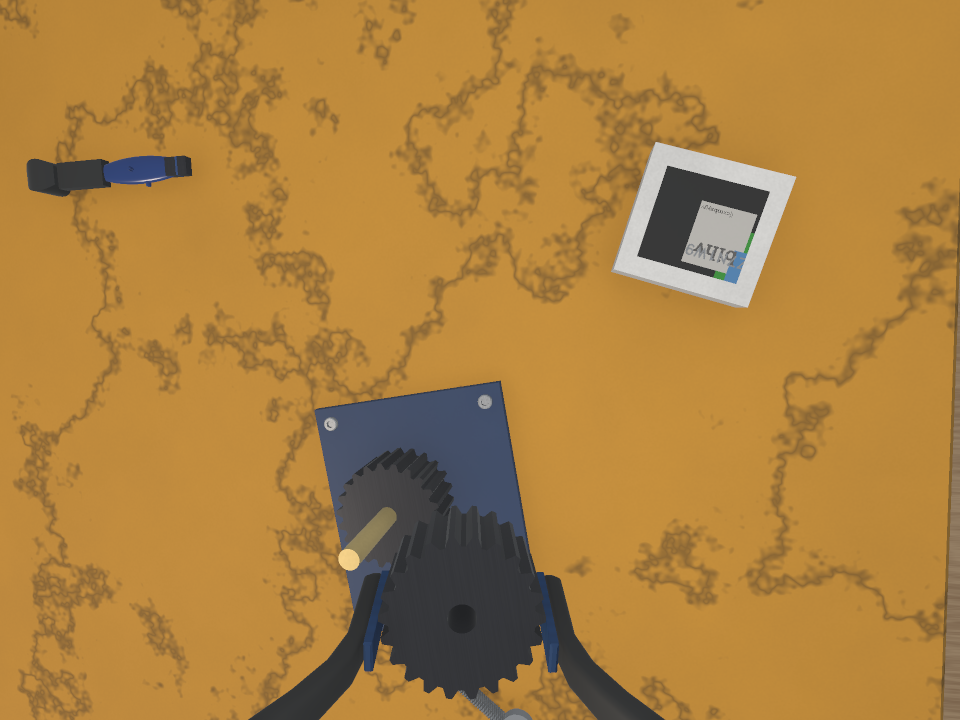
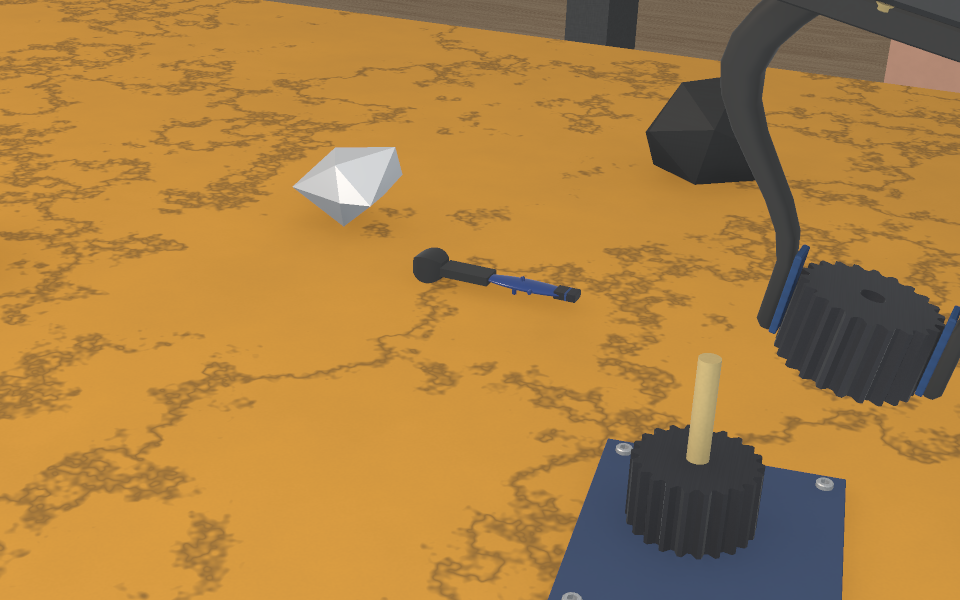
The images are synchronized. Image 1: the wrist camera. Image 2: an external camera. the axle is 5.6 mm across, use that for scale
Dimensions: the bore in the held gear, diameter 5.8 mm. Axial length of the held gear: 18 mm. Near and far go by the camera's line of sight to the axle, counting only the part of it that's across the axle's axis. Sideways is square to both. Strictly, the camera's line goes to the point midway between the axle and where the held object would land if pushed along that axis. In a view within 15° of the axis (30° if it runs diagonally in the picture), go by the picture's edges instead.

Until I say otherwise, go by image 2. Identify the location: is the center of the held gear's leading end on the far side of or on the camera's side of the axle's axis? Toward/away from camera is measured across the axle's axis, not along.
Camera's side

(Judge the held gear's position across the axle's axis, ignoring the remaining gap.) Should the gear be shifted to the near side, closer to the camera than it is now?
No

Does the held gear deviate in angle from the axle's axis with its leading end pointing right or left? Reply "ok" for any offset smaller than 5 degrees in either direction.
Left

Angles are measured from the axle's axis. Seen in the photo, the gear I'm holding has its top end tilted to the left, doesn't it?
No

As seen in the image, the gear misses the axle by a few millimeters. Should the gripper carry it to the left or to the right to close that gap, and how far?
To the left, 29.9 mm
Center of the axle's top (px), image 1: [348, 559]
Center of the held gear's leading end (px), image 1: [463, 575]
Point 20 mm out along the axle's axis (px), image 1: [308, 604]
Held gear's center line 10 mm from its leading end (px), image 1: [462, 597]
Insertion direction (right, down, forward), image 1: [0.17, -0.10, 0.98]
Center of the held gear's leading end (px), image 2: [843, 365]
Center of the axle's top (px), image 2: [710, 358]
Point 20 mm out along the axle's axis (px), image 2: [719, 280]
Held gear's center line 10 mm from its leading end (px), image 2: [859, 327]
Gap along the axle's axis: 5.2 mm
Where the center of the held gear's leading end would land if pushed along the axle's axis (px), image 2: [840, 385]
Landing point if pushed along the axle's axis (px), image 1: [467, 564]
